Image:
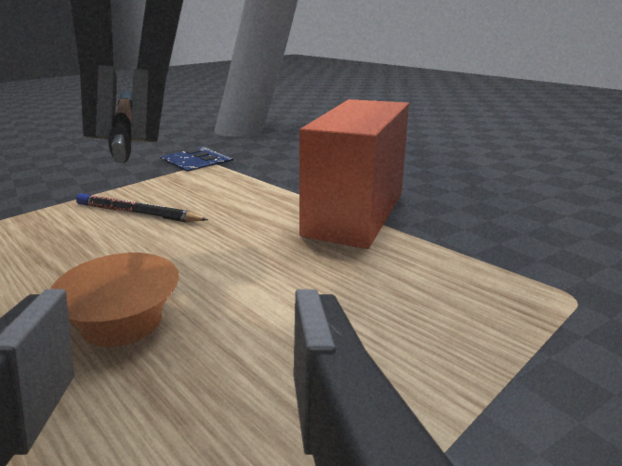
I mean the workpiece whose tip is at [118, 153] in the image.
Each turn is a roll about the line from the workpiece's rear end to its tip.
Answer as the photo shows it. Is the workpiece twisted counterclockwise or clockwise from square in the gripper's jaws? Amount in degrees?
9° counterclockwise
